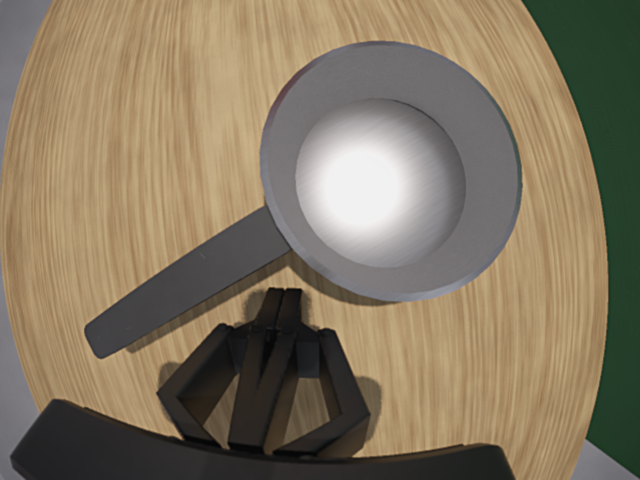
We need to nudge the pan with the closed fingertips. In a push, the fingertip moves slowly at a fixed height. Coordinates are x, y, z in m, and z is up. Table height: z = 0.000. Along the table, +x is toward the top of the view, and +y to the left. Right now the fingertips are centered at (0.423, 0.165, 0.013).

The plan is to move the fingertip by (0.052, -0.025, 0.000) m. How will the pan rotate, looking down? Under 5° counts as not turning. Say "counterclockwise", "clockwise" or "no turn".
clockwise
